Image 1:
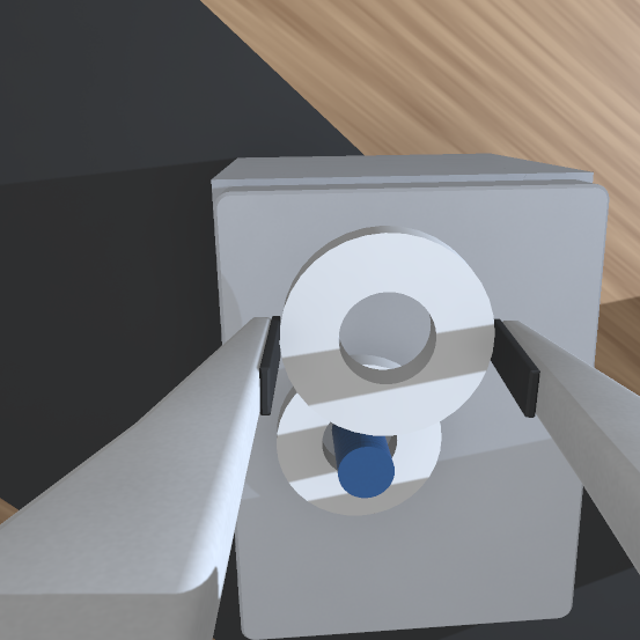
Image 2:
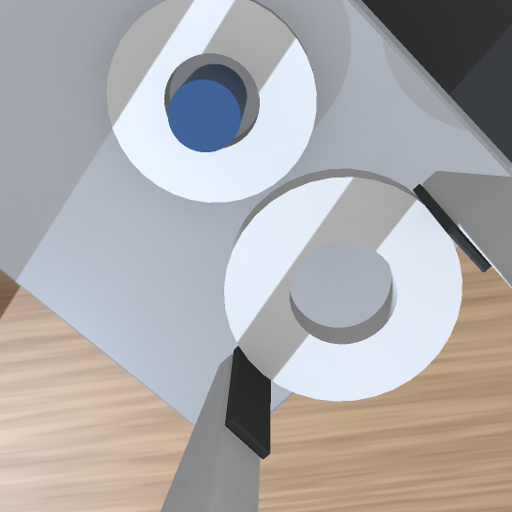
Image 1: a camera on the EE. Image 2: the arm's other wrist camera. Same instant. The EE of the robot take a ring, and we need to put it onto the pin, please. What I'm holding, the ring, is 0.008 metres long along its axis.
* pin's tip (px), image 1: (366, 472)
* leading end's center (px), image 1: (384, 326)
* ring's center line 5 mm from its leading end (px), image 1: (386, 334)
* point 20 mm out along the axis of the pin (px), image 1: (377, 521)
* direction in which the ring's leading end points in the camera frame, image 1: [-0.03, -0.30, 0.95]
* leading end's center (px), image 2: (340, 280)
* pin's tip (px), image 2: (204, 116)
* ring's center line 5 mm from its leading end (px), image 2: (342, 289)
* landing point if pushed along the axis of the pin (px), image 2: (337, 263)
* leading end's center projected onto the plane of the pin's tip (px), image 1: (379, 315)
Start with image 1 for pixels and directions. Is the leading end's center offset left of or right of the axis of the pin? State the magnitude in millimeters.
13 mm right
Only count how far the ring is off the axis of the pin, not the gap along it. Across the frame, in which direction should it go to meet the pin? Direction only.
left
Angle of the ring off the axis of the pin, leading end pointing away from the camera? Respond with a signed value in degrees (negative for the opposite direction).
-0.8
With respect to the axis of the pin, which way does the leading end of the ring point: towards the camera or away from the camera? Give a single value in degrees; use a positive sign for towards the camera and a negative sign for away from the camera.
0.8
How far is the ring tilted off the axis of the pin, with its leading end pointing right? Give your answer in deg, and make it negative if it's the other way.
3.4
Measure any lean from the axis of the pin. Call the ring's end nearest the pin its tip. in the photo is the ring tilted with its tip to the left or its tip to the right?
right
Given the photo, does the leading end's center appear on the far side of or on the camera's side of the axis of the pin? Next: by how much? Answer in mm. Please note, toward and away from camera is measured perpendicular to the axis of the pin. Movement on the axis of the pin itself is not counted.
36 mm to the camera's side
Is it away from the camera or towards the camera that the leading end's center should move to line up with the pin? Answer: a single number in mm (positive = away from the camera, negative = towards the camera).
36
